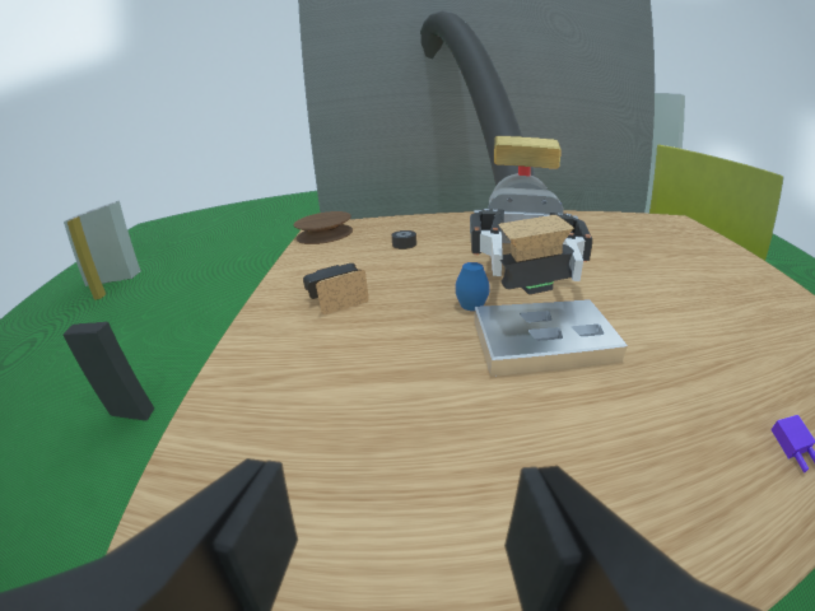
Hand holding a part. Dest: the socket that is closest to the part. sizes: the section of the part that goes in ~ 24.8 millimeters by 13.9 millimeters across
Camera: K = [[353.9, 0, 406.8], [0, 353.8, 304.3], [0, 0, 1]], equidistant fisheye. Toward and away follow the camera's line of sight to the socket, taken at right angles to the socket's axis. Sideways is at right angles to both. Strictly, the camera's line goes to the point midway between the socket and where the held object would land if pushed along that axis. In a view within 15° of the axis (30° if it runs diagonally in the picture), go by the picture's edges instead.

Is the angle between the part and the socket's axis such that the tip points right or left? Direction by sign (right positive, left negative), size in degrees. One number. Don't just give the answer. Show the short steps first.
Tip at x=538, y=288
30 mm back along its center line: x=536, y=251
If it were straight, that would be at x=542, y=250
The difference has a component of 5.6 px left
At about 1.41 px/mm, that's 5.6 / 1.41 = 4.0 mm
Its rear end leans asin(4.0 / 30) = 8° that way, so its tip points right
Answer: 8
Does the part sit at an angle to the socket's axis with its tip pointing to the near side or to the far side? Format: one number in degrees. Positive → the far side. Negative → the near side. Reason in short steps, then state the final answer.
If it were straight, the part would be seen about 63° from end-on
It's seen about 60° from end-on
Its rear end leans 63 - 60 = 3° to the near side, so its tip points to the far side
Answer: 3
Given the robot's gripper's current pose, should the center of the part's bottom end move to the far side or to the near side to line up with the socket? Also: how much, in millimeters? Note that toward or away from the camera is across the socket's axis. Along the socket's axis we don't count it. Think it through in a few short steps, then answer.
Tip at x=538, y=288, socket at x=536, y=316
Gap along the axis ≈ 21.1 mm
Pushed straight in, it lands at x=535, y=312
Its miss has a component of 3.4 px to the far side
Scale that way ≈ 0.68 px/mm
Offset = 3.4 / 0.68 = 5.0 mm
Answer: Near side, 5.0 mm
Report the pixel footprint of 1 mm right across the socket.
1.3
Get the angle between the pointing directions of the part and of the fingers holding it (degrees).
91°
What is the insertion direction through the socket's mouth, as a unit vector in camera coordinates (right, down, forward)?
[0.06, 0.86, 0.50]
